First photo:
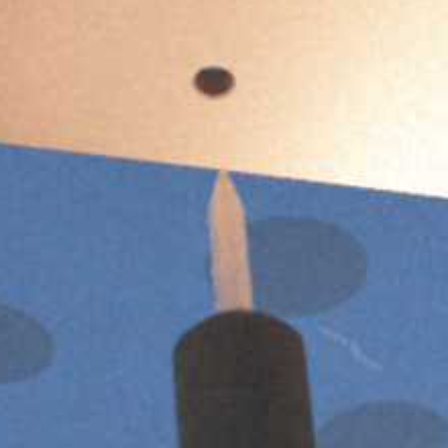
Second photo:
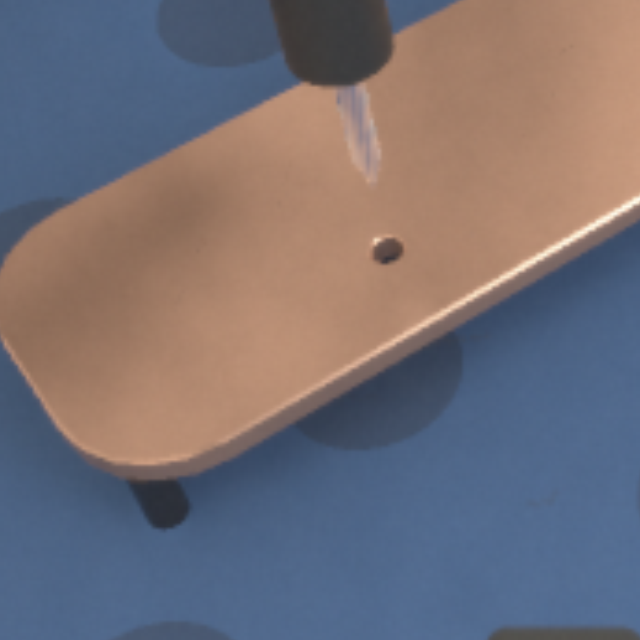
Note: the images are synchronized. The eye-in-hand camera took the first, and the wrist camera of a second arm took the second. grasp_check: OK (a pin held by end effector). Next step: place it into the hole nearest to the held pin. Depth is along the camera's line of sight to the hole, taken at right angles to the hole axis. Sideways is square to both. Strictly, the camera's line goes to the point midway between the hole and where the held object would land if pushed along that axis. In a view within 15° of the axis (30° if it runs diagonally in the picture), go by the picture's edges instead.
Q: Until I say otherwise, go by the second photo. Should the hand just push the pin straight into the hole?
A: No. Tilt the pin's back end 3° to the left and 3° toward the viewer, pivoting on its tip. Move the pin 0.0007 m to the left. Then slide it straight in.
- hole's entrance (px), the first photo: [213, 83]
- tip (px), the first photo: [222, 169]
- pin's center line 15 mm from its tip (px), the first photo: [233, 299]
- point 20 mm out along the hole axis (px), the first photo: [213, 252]
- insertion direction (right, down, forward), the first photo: [-0.01, -0.91, 0.41]
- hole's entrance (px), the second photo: [386, 249]
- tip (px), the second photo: [373, 186]
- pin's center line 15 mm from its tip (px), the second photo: [349, 89]
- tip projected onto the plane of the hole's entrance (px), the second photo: [392, 245]
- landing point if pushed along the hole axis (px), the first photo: [222, 83]
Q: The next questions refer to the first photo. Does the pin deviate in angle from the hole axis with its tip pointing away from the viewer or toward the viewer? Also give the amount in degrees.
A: 2° away
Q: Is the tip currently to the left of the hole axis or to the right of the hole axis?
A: right
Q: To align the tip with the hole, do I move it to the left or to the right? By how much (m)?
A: 0.0008 m left
